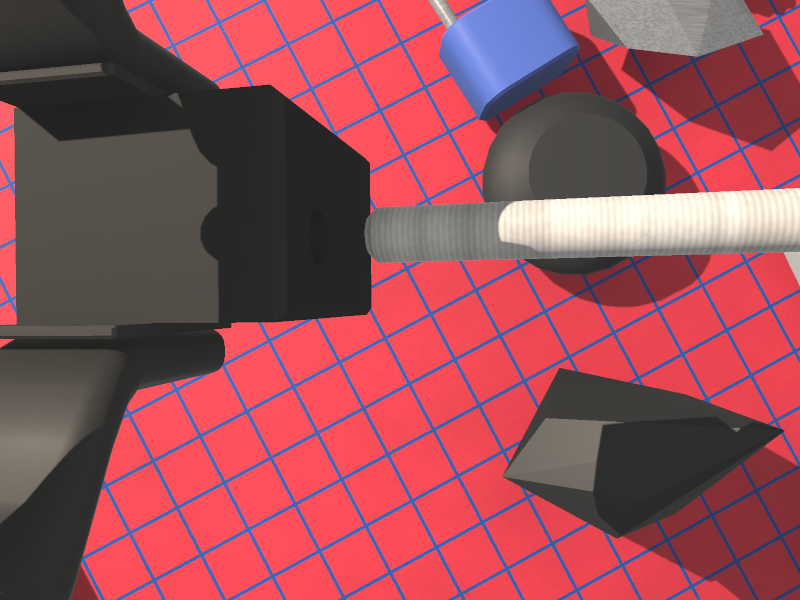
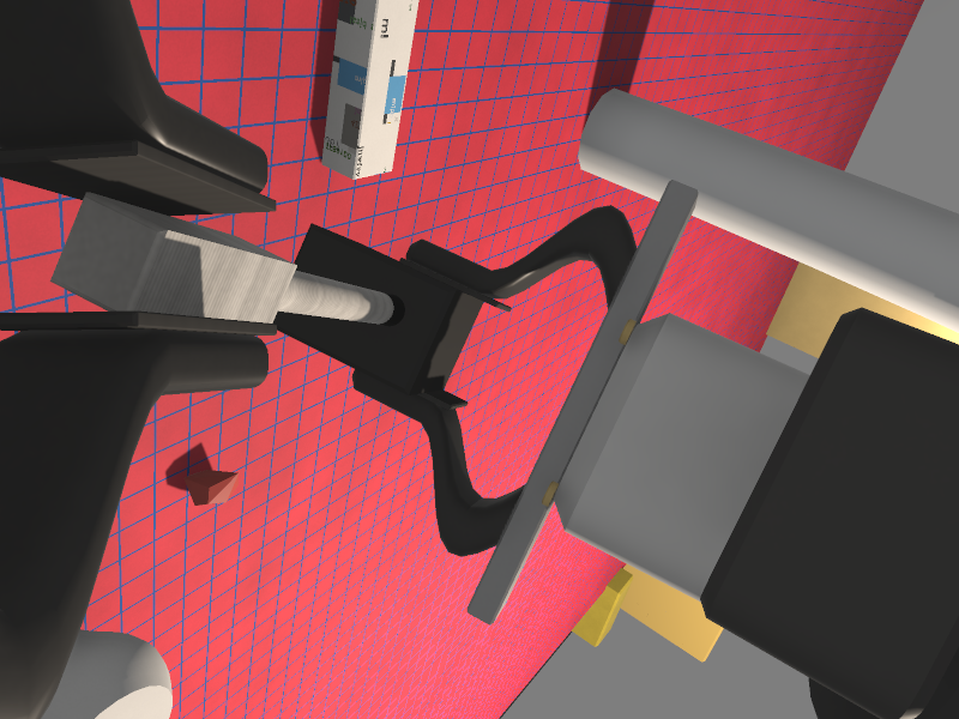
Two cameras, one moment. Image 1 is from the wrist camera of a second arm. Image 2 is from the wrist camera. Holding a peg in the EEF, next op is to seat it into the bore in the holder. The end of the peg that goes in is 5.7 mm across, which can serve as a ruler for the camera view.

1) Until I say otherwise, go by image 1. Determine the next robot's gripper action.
It's lined up and straight, so slide it straight in.
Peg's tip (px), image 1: x=369, y=235
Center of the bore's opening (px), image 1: x=318, y=237
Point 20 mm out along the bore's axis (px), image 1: x=512, y=230
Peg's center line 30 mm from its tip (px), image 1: x=682, y=224
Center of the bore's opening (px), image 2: x=389, y=310
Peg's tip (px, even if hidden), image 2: x=380, y=308
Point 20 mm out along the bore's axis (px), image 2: x=351, y=302
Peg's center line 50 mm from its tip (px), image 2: x=242, y=281
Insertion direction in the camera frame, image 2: [0.20, 0.00, 0.98]
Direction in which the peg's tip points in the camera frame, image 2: [0.20, 0.00, 0.98]
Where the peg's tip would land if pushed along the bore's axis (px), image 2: x=389, y=310
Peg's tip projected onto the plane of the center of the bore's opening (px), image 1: x=318, y=237
